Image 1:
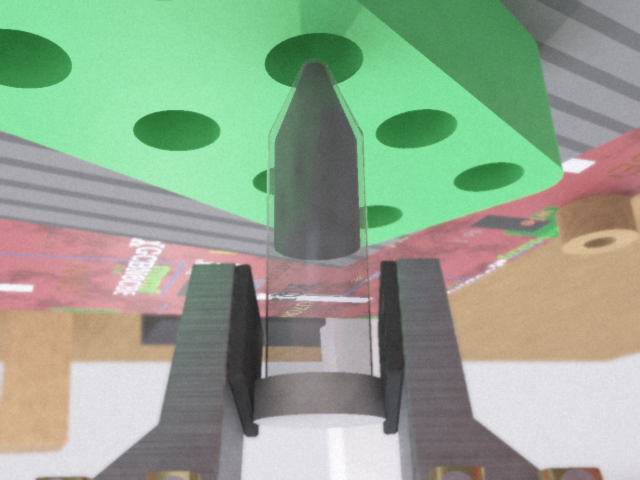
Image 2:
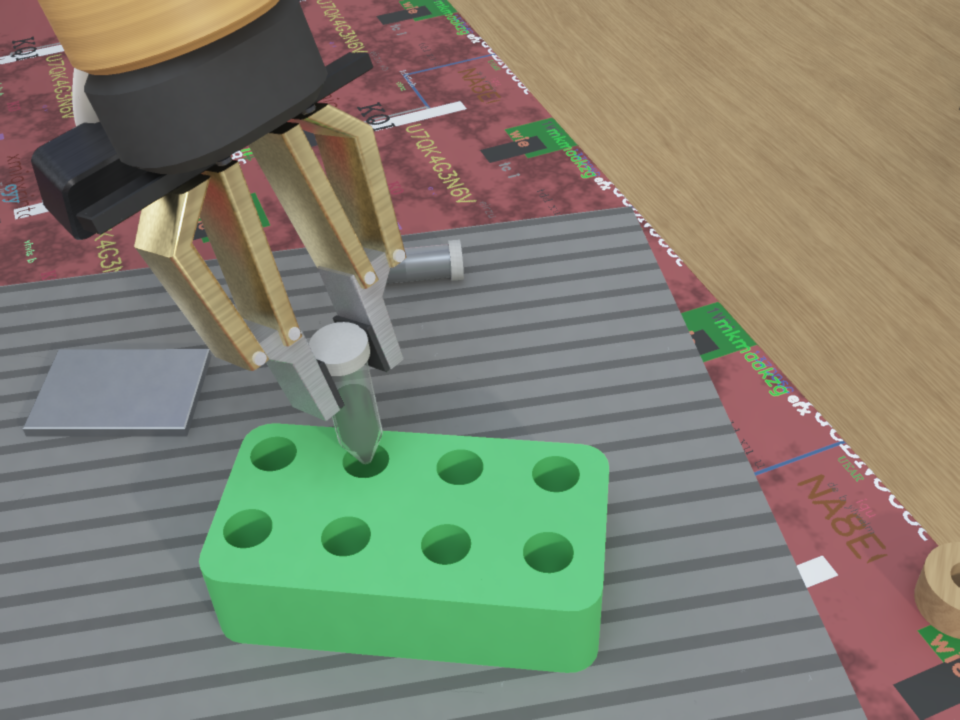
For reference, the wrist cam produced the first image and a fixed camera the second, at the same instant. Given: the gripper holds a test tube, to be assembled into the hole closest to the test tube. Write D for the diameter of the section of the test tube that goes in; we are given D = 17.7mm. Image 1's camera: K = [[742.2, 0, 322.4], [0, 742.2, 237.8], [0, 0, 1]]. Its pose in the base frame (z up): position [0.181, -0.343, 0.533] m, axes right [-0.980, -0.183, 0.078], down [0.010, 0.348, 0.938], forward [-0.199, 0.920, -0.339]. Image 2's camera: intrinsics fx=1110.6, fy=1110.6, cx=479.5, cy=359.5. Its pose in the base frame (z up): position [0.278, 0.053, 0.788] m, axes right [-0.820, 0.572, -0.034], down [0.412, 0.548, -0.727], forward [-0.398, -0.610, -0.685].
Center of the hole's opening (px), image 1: (314, 62)
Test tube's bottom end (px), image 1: (314, 64)
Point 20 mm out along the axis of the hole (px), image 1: (322, 156)
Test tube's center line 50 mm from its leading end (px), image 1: (318, 320)
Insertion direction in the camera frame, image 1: [-0.08, -0.94, 0.34]
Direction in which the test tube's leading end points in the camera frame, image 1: [-0.02, -0.94, 0.34]
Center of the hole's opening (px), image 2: (365, 460)
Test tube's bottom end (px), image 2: (366, 459)
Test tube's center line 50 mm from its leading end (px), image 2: (345, 374)
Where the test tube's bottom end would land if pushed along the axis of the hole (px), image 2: (366, 460)
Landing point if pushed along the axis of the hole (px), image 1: (314, 63)
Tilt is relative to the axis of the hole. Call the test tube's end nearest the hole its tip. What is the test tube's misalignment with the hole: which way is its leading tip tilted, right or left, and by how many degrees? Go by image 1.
Right, 4 degrees
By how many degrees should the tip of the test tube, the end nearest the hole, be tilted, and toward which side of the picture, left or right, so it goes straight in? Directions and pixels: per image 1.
4° to the left
